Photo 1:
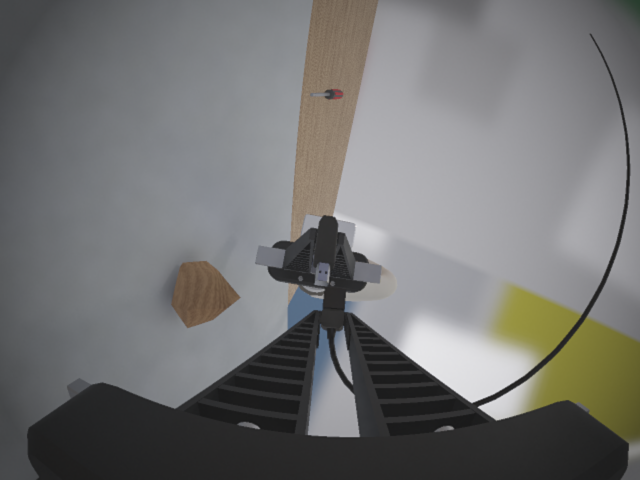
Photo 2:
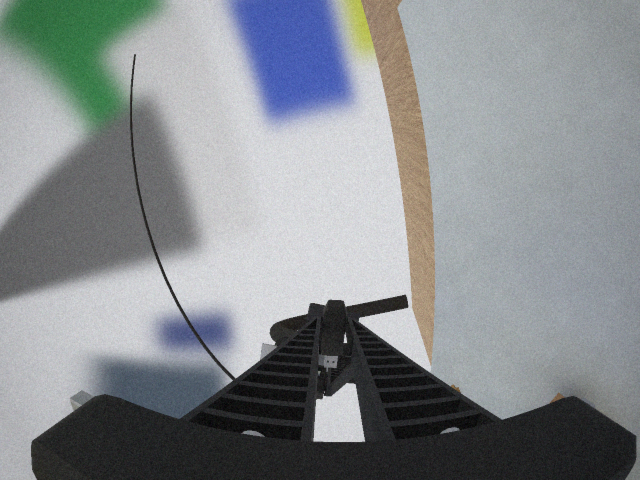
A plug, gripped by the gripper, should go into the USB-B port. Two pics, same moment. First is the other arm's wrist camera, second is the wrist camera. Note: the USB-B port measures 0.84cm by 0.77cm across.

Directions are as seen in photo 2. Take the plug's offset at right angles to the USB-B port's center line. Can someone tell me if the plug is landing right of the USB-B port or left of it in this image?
It's landing right of it.
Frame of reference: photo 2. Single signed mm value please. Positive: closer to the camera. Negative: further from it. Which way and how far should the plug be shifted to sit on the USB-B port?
6.0
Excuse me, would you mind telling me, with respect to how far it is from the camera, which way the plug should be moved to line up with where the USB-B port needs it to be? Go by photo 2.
Nearer the camera
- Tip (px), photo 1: [321, 283]
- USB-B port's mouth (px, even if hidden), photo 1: [335, 291]
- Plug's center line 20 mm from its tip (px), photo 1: [324, 254]
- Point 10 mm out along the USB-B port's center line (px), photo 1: [337, 276]
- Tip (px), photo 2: [330, 363]
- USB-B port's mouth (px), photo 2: [315, 370]
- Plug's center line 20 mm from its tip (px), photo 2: [332, 341]
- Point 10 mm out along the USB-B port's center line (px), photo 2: [315, 359]
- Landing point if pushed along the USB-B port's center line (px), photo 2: [330, 365]
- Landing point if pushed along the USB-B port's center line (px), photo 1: [321, 285]
